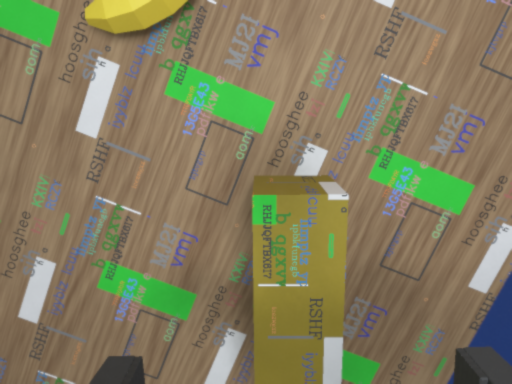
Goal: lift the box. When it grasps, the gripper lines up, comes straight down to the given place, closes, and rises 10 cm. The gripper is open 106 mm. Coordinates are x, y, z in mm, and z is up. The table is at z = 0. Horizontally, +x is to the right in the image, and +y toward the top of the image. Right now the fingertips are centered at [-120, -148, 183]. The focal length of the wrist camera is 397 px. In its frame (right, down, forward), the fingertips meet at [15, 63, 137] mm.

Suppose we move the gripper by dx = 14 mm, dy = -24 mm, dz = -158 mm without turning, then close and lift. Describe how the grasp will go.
It's held firmly, and lifts cleanly.

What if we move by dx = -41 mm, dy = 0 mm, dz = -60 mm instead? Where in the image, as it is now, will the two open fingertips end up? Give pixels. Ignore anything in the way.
[96, 298] and [310, 292]

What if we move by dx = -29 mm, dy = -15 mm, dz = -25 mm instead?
[93, 371] and [349, 365]

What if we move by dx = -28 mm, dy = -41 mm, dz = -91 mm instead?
[146, 338] and [325, 334]

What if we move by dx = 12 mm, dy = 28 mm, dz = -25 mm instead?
[189, 274] and [460, 266]
